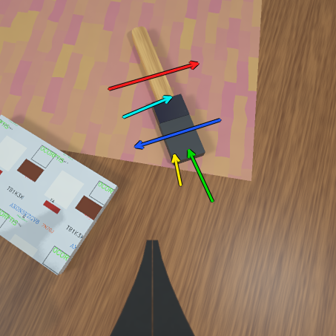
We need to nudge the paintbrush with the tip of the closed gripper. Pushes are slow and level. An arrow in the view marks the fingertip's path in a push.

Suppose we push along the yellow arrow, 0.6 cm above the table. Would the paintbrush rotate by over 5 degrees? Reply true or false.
false
